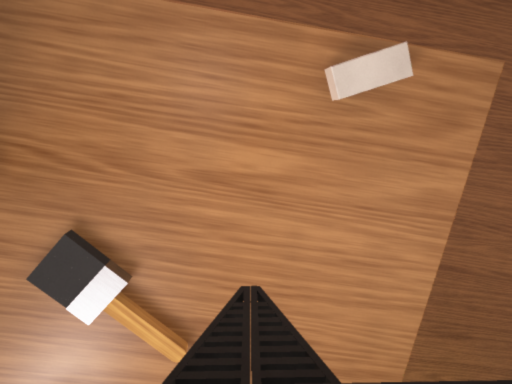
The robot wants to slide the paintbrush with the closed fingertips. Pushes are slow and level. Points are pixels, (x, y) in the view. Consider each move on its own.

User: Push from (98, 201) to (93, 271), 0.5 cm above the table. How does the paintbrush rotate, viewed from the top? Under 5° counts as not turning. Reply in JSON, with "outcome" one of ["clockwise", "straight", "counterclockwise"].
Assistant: {"outcome": "counterclockwise"}

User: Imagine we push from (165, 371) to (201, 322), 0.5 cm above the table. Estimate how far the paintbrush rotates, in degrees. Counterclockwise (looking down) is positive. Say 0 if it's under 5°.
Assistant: 23

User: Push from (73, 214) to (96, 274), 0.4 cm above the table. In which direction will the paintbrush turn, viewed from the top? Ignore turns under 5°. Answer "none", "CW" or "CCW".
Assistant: CCW

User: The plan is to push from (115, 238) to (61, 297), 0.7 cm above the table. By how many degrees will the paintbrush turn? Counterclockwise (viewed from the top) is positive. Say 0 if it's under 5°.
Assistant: 35

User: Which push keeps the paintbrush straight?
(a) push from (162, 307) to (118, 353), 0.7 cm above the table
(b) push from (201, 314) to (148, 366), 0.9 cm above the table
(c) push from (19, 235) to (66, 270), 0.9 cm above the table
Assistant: (c)

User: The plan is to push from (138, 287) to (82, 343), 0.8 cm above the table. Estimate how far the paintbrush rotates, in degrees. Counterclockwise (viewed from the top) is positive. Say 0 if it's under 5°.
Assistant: -50

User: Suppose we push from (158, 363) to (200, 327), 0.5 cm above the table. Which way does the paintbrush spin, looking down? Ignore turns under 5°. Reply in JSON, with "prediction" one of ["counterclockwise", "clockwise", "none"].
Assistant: {"prediction": "counterclockwise"}

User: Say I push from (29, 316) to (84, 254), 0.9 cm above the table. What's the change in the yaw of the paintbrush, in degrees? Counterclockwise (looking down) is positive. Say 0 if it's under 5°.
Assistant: -32

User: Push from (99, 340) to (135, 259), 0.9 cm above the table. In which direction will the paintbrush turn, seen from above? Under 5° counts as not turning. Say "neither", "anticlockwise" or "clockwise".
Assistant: anticlockwise

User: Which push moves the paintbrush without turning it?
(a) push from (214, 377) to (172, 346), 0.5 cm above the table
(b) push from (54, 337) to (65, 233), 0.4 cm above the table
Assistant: (a)
